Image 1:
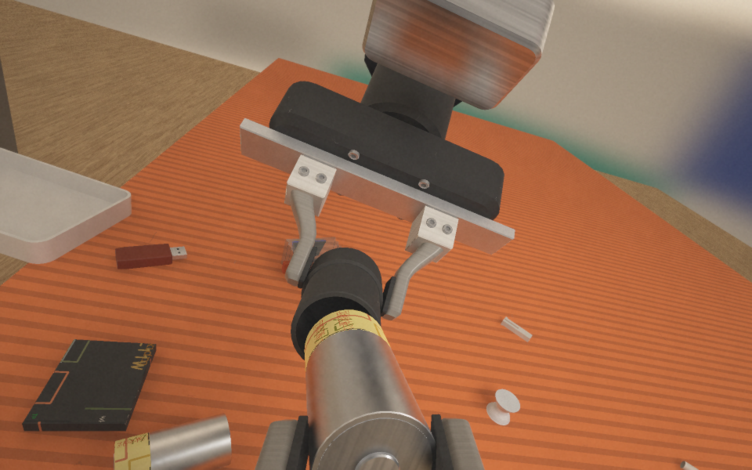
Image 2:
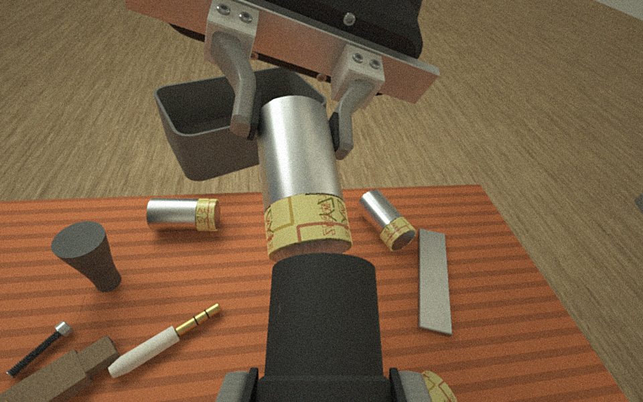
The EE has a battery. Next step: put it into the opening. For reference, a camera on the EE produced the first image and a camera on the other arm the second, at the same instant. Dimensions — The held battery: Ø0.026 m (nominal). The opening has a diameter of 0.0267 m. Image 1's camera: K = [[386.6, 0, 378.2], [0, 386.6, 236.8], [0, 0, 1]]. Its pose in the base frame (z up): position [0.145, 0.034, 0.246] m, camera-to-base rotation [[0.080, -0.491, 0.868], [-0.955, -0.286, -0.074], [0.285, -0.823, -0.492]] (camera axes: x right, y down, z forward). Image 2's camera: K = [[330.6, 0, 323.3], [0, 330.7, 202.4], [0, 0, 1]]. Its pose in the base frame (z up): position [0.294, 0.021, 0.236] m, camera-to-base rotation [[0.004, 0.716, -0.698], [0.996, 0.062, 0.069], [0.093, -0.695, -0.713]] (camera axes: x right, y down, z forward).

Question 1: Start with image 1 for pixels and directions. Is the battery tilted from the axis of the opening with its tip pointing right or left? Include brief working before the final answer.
Tip at x=345, y=347
30 mm back along its center line: x=360, y=406
If it were straight, that would be at x=338, y=411
The difference has a component of 21.3 px right
At about 4.05 px/mm, that's 21.3 / 4.05 = 5.3 mm
Its back end leans asin(5.3 / 30) = 10° that way, so its tip points left
Final answer: left

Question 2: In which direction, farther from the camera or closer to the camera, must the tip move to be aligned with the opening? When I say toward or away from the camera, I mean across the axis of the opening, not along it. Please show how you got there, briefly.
Image 1: tip at x=345, y=347, opening at x=336, y=333
Image 2: tip at x=311, y=252, opening at x=323, y=269
Let g be the gap along the axis, d the offset away from image 1's camera, and s the offset to the right in image 1
s ≈ 3.7 mm
In image 1 it looks 3.7 mm out along the axis: 0.49 g + 0.87 d - 0.02 s = 3.7
In image 2 it looks 5.0 mm out along the axis: 0.96 g - 0.28 d + 0.07 s = 5.0
Solving: g = 5.3 mm, d = 1.3 mm
Final answer: closer

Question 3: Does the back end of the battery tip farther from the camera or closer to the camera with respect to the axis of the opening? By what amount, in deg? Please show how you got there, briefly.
Tip at x=345, y=347
30 mm back along its center line: x=360, y=406
If it were straight, that would be at x=338, y=411
The difference has a component of 6.2 px closer to the camera
At about 3.47 px/mm, that's 6.2 / 3.47 = 1.8 mm
Its back end leans asin(1.8 / 30) = 3° that way, so its tip points farther from the camera
Final answer: 3° closer
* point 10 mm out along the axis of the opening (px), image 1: x=333, y=349
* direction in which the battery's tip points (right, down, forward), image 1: [-0.20, -0.22, 0.95]
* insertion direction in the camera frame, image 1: [-0.02, -0.25, 0.97]
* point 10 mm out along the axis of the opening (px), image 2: x=323, y=238
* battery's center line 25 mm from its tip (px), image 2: x=300, y=180
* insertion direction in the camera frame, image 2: [0.00, 0.88, -0.48]
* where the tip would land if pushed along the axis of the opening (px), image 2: x=310, y=270
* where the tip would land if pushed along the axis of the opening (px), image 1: x=346, y=338

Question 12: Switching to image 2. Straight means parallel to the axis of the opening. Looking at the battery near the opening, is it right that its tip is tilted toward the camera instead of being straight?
No

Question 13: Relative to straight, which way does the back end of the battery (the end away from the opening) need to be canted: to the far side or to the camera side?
Far side
